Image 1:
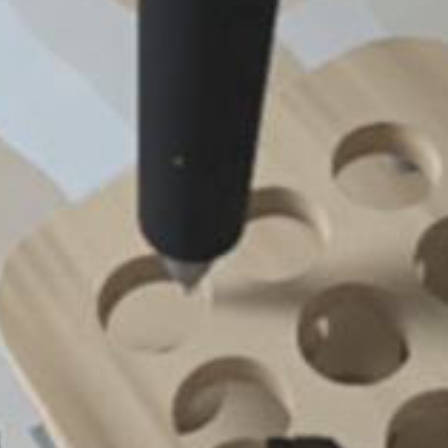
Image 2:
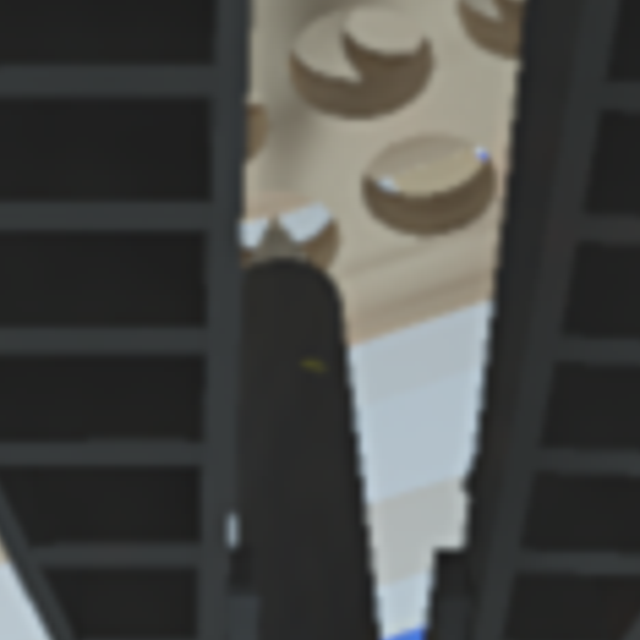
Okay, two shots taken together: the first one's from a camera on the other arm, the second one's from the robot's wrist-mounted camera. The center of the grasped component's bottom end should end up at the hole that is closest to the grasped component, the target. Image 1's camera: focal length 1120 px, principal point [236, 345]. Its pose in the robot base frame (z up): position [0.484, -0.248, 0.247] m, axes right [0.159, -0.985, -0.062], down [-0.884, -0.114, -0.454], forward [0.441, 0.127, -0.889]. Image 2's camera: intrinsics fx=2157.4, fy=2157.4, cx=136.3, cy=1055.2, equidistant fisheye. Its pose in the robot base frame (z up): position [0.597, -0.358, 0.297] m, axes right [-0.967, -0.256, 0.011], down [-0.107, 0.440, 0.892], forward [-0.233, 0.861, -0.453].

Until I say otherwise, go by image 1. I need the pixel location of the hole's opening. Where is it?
[153, 302]
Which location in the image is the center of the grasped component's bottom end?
[186, 291]
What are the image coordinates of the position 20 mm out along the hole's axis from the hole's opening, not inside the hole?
[128, 206]
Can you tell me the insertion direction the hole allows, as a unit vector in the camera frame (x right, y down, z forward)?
[0.06, 0.45, 0.89]
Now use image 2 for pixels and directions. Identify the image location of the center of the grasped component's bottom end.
[274, 221]
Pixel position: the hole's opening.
[273, 242]
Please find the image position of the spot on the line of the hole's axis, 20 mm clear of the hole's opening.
[284, 381]
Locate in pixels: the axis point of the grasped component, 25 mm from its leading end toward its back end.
[288, 371]
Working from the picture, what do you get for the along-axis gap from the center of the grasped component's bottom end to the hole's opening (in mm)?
1.4
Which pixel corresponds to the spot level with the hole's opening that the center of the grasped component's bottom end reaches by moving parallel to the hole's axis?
[274, 212]
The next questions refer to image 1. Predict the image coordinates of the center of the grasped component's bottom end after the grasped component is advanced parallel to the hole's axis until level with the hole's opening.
[187, 297]
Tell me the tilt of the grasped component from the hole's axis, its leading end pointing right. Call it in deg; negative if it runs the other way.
-8
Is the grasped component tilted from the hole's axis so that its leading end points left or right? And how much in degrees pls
8 deg left
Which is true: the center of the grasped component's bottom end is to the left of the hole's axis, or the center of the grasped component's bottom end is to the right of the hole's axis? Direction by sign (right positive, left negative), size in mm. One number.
4.0
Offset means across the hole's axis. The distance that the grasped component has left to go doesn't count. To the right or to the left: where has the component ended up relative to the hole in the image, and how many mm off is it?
To the right, 4.0 mm
